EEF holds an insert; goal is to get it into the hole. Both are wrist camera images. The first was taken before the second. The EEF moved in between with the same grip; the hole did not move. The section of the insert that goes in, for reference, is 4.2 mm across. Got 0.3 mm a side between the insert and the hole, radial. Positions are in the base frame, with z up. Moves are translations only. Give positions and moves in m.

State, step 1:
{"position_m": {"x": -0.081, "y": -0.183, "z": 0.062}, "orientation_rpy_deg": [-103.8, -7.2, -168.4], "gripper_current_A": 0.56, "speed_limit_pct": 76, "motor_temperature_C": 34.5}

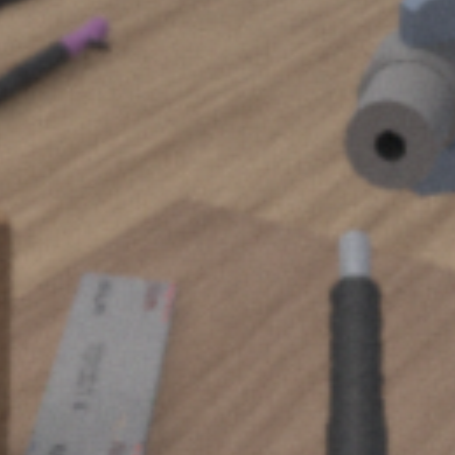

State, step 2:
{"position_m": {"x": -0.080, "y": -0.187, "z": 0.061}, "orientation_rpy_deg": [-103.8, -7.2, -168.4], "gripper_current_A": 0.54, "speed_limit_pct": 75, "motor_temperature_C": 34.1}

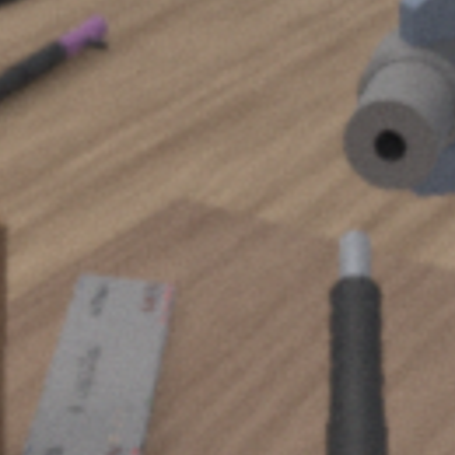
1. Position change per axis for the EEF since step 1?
{"x": 0.001, "y": -0.004, "z": -0.001}
